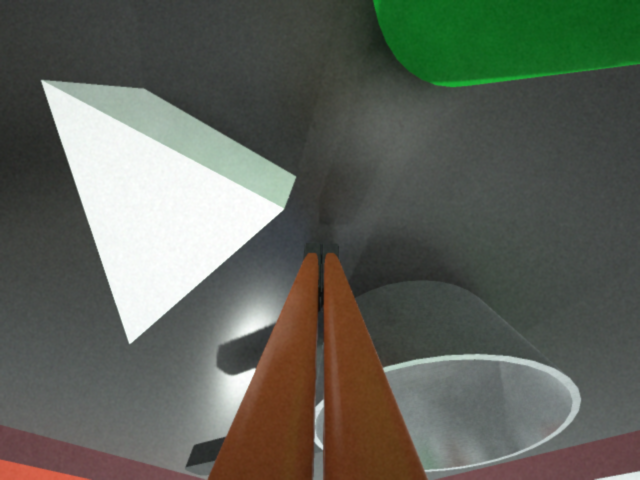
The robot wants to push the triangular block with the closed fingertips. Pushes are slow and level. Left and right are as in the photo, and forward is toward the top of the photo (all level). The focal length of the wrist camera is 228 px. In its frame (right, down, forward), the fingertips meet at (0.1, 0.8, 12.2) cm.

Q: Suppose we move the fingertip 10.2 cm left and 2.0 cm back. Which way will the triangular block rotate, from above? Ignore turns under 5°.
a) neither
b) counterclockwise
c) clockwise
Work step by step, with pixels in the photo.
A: The push goes from (321, 255) to (147, 282).
In the photo, it goes mostly left.
The center of mass is at (184, 217). Projected to the push's height, it's at (193, 210).
The push's line passes below the center of mass.
Pushing left, below the center of mass, turns it clockwise.
Answer: c

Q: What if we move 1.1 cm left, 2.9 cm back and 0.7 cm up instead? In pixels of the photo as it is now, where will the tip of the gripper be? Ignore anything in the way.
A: (302, 302)

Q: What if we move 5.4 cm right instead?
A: (422, 256)
